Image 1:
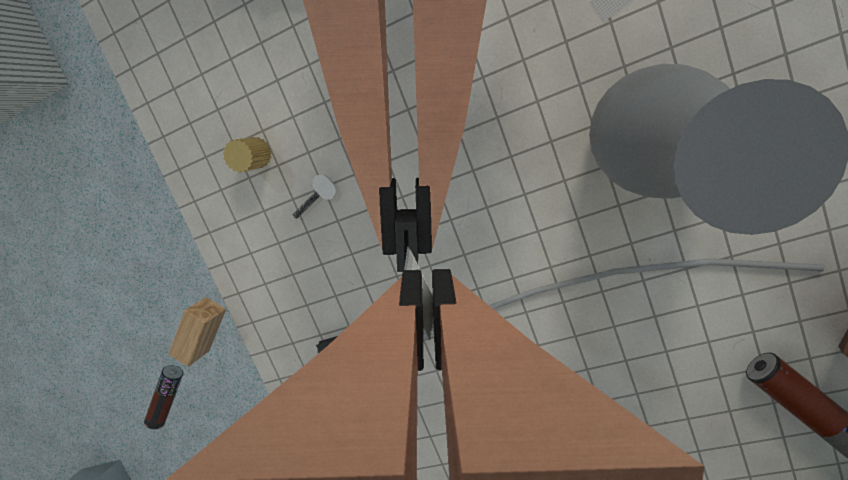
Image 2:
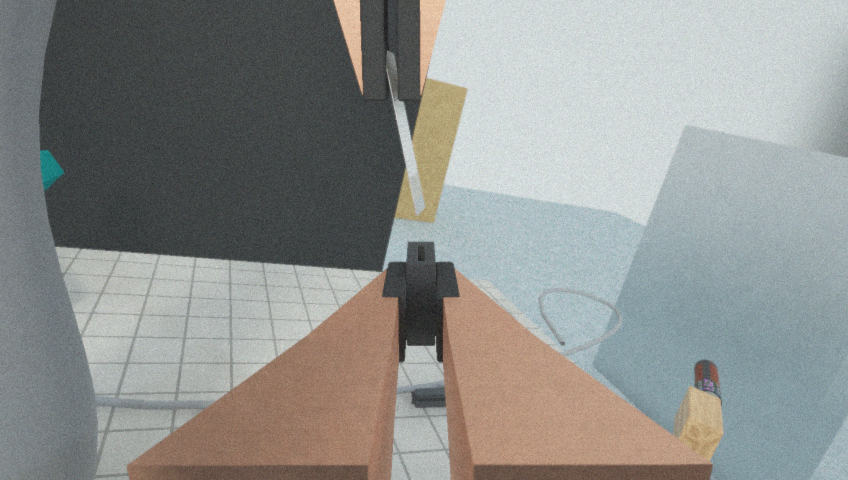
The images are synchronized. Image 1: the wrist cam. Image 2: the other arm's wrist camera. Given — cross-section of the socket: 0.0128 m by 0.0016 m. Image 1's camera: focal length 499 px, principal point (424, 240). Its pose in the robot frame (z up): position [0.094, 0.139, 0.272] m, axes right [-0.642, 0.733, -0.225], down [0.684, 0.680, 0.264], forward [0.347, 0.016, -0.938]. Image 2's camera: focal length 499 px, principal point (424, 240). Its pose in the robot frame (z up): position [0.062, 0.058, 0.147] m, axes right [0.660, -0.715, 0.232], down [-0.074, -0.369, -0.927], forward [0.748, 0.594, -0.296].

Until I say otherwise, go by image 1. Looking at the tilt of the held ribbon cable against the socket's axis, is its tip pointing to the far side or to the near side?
near side

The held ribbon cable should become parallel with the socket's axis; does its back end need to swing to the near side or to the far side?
near side

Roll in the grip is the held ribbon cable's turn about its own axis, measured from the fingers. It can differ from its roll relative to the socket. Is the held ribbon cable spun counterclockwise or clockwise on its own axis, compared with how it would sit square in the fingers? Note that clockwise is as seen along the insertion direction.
clockwise

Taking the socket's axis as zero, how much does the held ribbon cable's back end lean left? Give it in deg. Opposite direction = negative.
-12

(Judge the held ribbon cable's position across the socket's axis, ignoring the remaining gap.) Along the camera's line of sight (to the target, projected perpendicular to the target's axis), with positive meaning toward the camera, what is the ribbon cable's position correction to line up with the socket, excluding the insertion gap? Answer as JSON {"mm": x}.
{"mm": 2}

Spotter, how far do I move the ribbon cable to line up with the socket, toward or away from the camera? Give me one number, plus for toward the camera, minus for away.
+2 mm

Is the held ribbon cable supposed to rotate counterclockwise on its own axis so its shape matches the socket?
yes
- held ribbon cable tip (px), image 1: (405, 262)
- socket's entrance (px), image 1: (406, 247)
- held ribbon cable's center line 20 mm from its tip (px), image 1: (417, 286)
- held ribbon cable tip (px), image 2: (420, 211)
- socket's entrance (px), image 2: (420, 252)
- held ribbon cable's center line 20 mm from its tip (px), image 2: (405, 137)
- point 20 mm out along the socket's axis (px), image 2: (420, 180)
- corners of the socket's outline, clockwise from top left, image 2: (418, 244), (423, 244), (423, 260), (417, 260)
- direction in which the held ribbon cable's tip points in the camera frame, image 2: [0.20, 0.96, 0.21]
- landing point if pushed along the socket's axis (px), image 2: (420, 249)
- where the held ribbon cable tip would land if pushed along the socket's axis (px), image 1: (406, 252)
